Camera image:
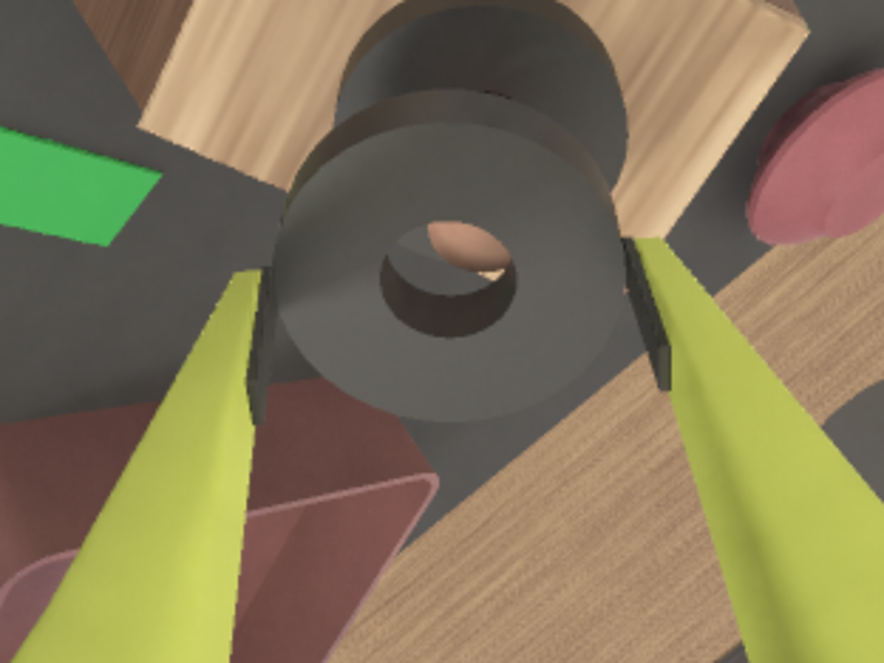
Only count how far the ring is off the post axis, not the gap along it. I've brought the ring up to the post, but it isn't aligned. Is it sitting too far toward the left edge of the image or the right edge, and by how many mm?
The left edge, 5 mm
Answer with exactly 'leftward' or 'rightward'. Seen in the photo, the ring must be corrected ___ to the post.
rightward
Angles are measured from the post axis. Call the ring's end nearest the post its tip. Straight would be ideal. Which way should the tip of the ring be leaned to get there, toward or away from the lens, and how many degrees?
Toward the lens, 2.2°
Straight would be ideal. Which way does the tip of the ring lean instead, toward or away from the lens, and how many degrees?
Away from the lens, 2.2°
